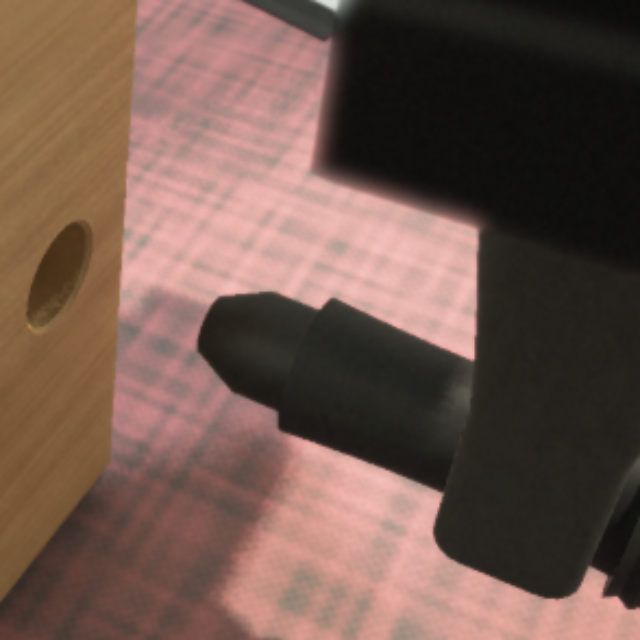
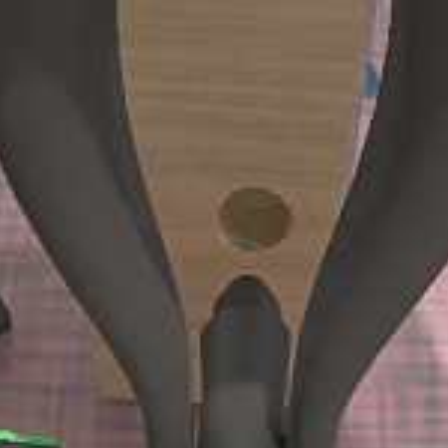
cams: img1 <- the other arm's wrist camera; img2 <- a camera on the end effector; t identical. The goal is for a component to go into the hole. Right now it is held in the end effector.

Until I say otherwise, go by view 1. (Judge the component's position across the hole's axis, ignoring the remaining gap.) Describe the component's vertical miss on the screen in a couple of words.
Too far up

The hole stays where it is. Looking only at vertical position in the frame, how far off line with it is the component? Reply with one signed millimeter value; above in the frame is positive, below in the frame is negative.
+1.8 mm

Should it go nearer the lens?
No
